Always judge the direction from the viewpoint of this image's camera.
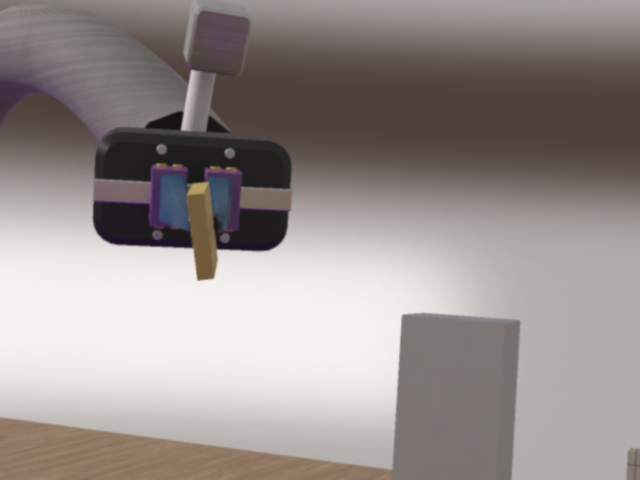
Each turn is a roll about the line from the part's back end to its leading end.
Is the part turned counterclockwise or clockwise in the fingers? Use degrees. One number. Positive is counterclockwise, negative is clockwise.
10
